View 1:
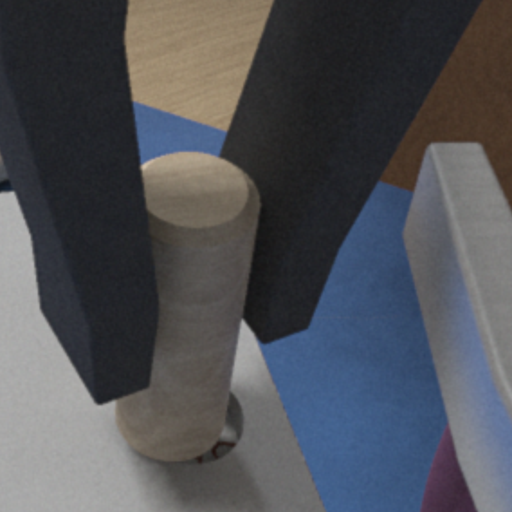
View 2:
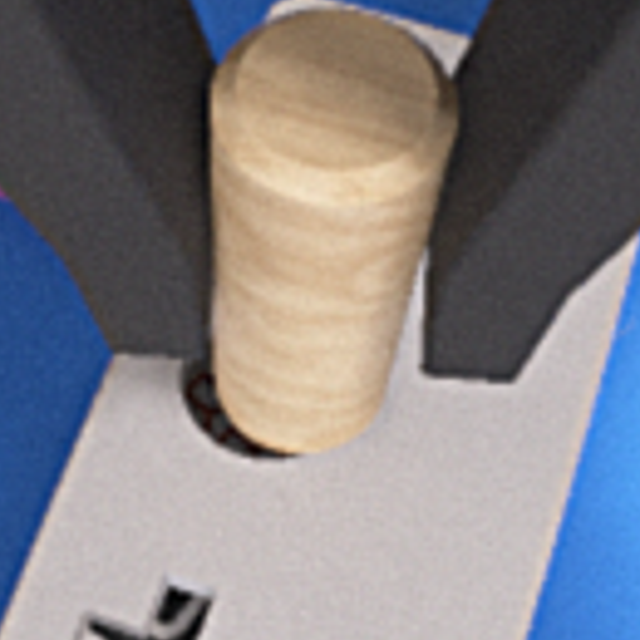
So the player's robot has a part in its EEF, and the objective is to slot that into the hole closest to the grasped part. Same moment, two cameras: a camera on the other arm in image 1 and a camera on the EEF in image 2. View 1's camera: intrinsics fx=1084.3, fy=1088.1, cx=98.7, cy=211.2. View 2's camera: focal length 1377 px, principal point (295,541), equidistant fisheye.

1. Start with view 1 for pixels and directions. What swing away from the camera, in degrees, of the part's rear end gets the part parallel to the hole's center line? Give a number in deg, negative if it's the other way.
2
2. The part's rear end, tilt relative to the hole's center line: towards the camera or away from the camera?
Towards
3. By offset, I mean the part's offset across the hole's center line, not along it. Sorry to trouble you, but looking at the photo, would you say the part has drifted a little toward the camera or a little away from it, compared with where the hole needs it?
toward
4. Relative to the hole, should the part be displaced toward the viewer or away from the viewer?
Away from the viewer
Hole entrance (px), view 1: (187,415)
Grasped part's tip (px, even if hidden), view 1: (169,420)
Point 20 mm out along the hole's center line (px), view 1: (200,346)
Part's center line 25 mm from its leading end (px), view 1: (177,333)
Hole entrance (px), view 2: (268,377)
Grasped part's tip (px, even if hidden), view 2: (300,379)
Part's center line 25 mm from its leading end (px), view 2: (313,280)
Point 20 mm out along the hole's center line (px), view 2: (265,300)
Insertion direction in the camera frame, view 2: [0.00, 0.30, 0.96]
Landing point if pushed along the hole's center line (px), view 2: (300,381)
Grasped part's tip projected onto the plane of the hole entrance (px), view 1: (168,421)
